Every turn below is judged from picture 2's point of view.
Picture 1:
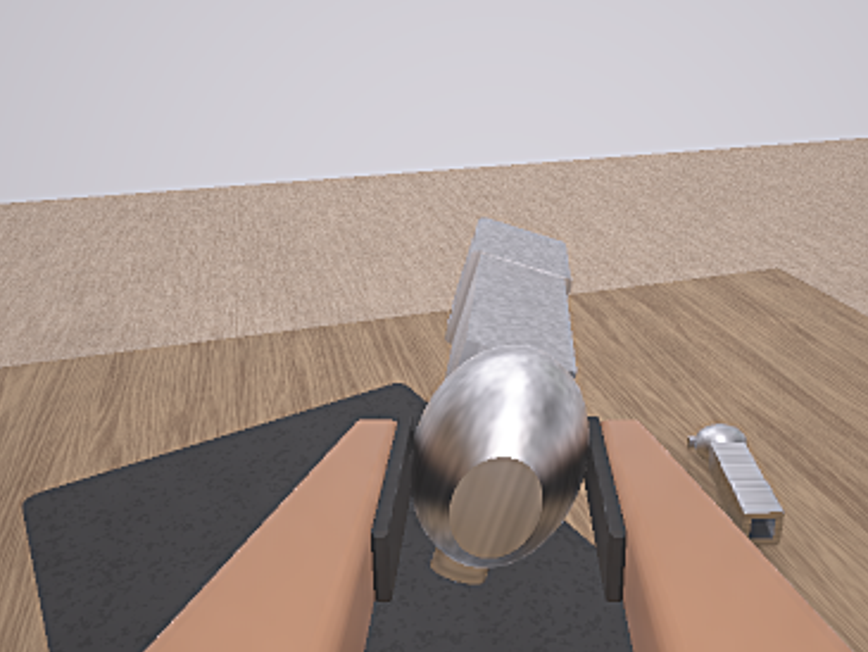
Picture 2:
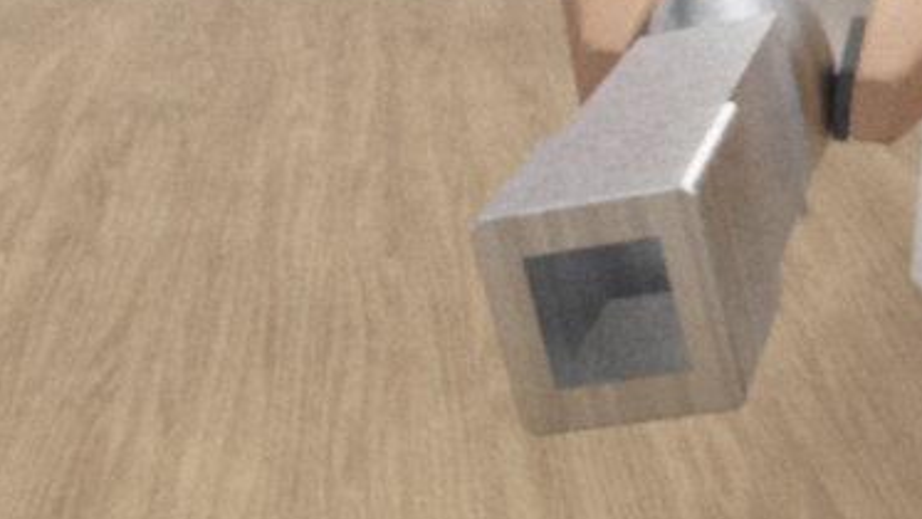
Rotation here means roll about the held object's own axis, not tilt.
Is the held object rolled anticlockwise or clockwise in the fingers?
anticlockwise
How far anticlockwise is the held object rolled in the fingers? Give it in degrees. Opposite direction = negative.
18
